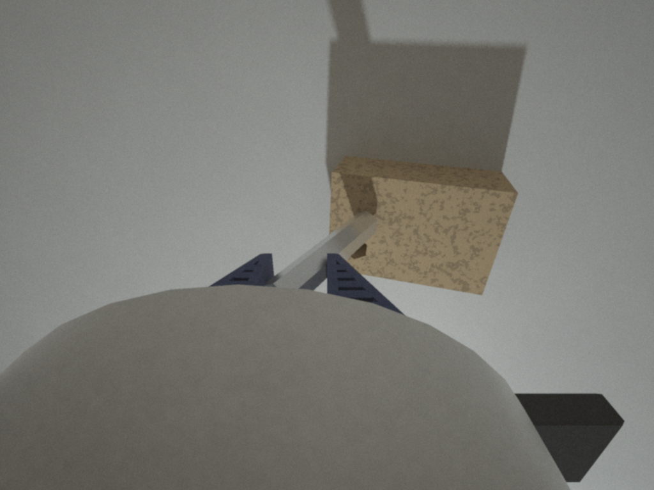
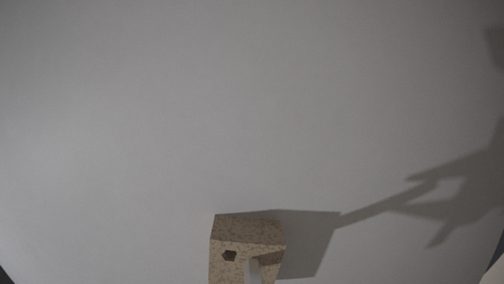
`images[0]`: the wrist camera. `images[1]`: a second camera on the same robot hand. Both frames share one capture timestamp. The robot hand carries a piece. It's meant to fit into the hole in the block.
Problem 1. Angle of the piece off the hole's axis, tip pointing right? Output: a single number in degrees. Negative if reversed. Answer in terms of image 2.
-1
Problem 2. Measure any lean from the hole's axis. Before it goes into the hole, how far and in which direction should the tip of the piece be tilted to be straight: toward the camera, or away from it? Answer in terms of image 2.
18° toward the camera
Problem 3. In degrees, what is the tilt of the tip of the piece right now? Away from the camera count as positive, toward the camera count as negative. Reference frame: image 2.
+18°
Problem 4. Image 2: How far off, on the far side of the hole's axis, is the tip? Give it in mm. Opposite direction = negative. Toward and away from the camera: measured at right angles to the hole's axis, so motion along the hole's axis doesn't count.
+5
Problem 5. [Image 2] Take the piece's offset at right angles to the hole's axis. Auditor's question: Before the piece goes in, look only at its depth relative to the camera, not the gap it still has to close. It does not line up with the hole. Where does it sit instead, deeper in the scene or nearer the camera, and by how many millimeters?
Deeper in the scene, 5 mm
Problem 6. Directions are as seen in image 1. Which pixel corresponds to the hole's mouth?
(355, 248)
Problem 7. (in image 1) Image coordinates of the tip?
(366, 223)
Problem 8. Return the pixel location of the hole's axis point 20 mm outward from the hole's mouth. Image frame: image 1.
(347, 271)
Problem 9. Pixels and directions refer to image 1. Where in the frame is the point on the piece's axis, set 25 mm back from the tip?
(337, 247)
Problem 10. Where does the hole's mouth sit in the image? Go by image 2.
(230, 256)
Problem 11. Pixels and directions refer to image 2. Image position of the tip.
(252, 264)
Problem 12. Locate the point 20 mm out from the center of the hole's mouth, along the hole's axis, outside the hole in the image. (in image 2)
(228, 278)
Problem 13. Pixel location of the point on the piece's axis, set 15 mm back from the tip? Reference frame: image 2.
(253, 276)
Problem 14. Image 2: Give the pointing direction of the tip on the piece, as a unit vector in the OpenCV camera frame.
[-0.04, 0.04, 1.00]
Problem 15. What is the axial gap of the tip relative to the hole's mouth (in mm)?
3
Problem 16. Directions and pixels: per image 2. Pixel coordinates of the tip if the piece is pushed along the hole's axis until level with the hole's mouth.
(252, 261)
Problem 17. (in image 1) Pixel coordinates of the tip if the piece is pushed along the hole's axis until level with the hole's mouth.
(367, 220)
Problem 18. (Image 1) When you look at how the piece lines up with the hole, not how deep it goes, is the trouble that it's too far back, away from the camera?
No
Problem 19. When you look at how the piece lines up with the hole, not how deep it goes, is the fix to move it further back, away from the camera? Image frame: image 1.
Yes
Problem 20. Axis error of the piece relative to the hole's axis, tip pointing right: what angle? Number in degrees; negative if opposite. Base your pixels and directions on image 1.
+17
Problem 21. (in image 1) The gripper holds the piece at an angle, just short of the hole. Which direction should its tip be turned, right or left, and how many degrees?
Left, 17 degrees
